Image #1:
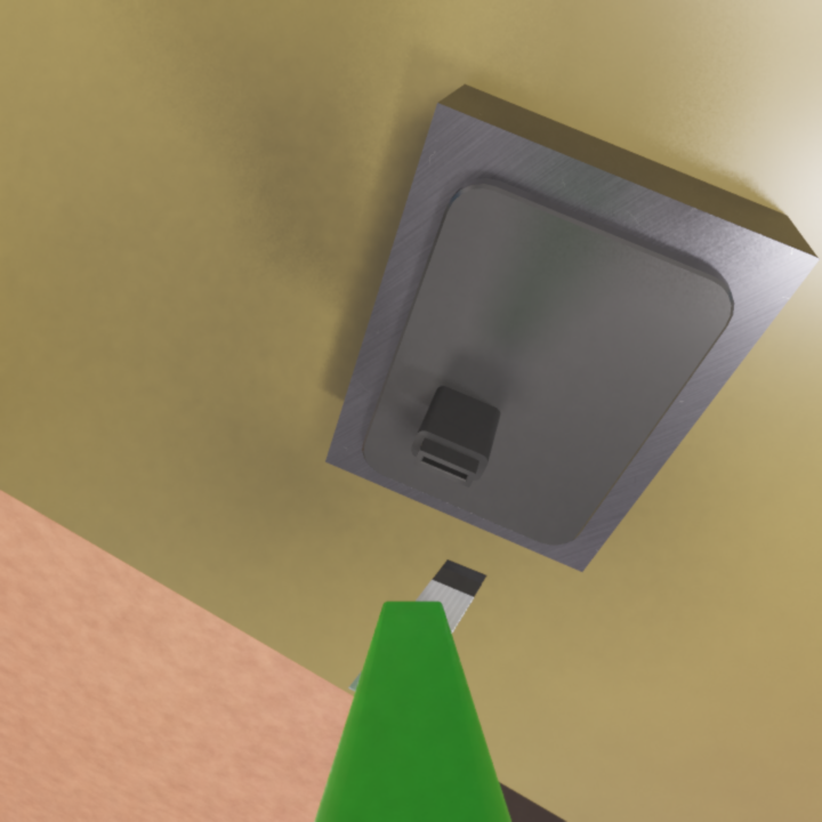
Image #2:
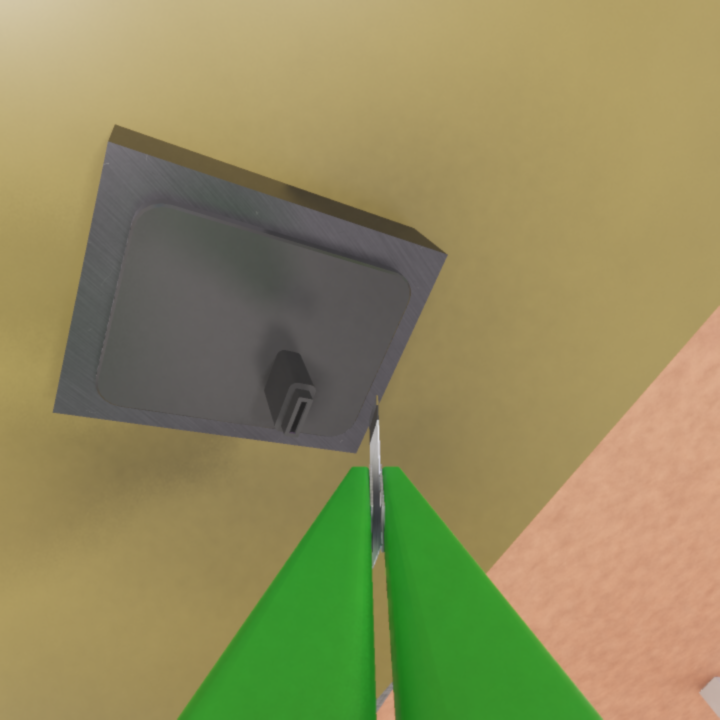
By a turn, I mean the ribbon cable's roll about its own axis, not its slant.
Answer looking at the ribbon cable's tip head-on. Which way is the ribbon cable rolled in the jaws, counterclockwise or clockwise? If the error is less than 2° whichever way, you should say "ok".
Counterclockwise
